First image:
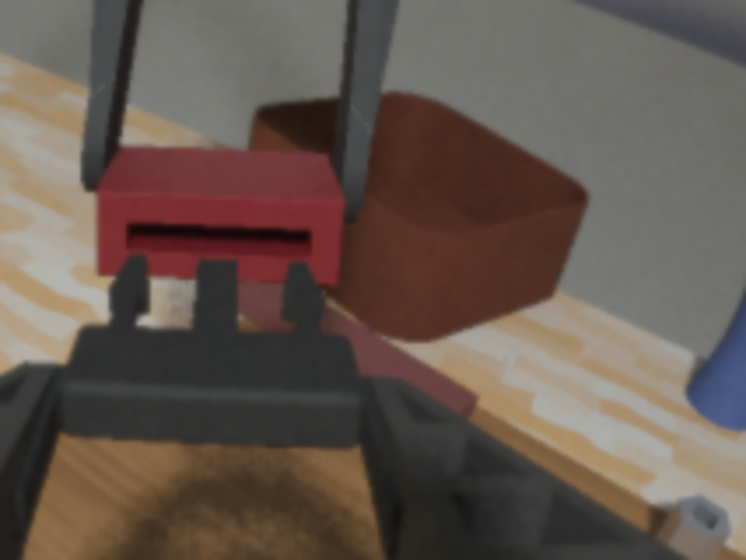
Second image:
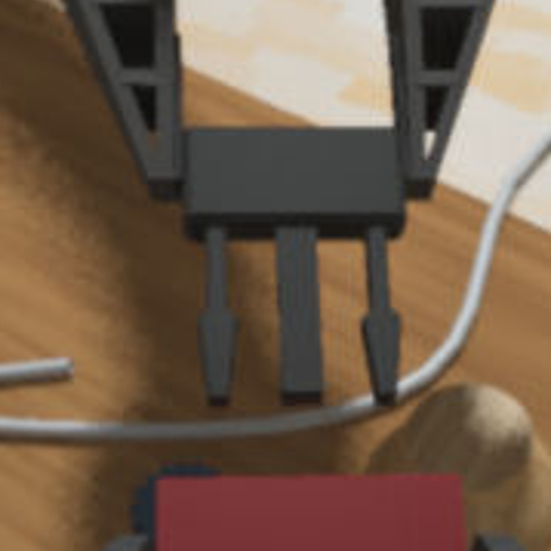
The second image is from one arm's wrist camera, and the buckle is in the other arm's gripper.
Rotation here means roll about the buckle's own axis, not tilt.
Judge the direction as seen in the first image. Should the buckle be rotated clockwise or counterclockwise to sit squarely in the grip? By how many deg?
0°
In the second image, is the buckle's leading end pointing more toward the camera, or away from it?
toward
